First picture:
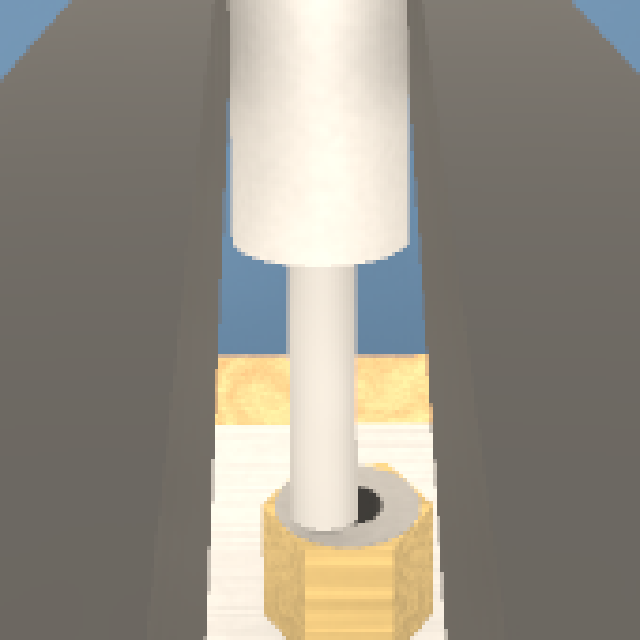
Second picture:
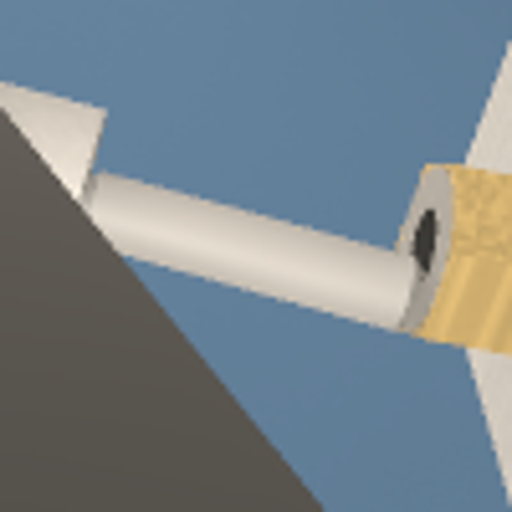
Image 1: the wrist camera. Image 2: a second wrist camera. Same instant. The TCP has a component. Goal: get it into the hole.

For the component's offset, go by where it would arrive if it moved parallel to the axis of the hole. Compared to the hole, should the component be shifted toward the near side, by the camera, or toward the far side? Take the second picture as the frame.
Toward the far side, 1.6 mm.
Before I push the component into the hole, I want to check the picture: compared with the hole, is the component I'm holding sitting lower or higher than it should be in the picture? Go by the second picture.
lower
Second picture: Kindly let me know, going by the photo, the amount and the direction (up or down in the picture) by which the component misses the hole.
Down, 2.6 mm
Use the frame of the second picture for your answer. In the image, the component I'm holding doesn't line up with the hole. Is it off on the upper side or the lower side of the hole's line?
lower
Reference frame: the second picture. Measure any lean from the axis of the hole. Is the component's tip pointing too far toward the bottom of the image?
Yes
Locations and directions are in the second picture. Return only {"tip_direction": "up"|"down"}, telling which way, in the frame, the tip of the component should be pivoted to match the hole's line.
{"tip_direction": "up"}
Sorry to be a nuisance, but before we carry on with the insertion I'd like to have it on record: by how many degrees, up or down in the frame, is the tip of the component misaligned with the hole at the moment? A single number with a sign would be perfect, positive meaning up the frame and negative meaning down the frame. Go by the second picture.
-5°
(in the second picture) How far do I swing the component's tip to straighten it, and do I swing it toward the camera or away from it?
8°, away from the camera
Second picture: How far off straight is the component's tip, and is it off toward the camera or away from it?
8°, toward the camera
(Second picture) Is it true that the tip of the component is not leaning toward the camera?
No
